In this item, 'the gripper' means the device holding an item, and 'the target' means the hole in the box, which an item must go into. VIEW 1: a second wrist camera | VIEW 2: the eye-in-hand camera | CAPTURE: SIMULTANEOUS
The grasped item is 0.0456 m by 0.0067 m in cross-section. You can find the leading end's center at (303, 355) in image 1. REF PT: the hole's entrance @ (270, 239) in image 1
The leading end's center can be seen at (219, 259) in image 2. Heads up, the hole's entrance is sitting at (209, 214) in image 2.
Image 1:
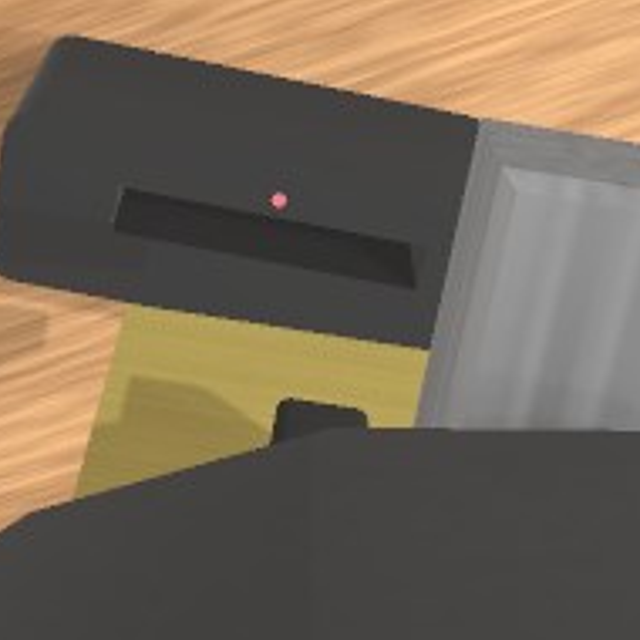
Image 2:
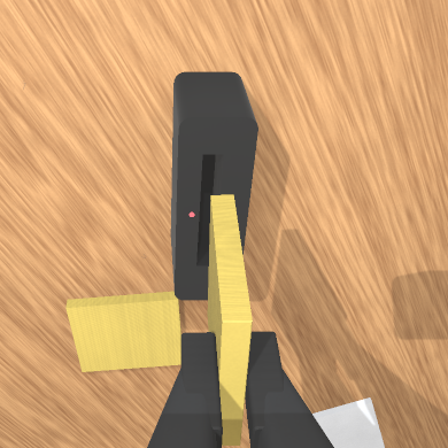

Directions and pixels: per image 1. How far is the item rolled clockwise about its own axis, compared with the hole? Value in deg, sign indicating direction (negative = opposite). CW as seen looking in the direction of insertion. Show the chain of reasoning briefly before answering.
Across its leading end, its midline runs from (123, 327) to (481, 383)
Matched to the hole, that would run from (124, 320) to (480, 389)
So it's rolled about 2° anticlockwise
So: -2

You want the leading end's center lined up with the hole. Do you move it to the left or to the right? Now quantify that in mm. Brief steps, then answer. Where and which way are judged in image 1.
Leading end at (303, 355), hole at (270, 239)
Gap along the axis ≈ 36.0 mm
Pushed straight in, it lands at (303, 246)
Its miss has a component of 33.6 px to the right
Scale that way ≈ 6.83 px/mm
Offset = 33.6 / 6.83 = 4.9 mm
So: 4.9 mm left

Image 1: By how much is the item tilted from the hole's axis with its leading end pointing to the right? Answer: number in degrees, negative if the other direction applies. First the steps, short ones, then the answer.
Leading end at (303, 355)
10 mm back along its center line: (304, 389)
If it were straight, that would be at (304, 392)
The difference has a component of 0.1 px to the left
At about 8.37 px/mm, that's 0.1 / 8.37 = 0.0 mm
Its rear end leans asin(0.0 / 10) = 0° that way
So: 0
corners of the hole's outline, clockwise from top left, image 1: (118, 186), (428, 247), (417, 290), (111, 231)
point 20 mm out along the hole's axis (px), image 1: (267, 295)
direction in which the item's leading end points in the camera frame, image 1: [0.00, -0.38, 0.93]
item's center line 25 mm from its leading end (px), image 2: (224, 310)
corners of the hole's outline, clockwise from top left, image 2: (202, 154), (223, 154), (214, 265), (196, 265)
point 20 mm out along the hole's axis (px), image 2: (213, 244)
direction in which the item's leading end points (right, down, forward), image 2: [0.00, -0.69, 0.72]
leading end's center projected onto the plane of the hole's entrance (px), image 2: (210, 202)
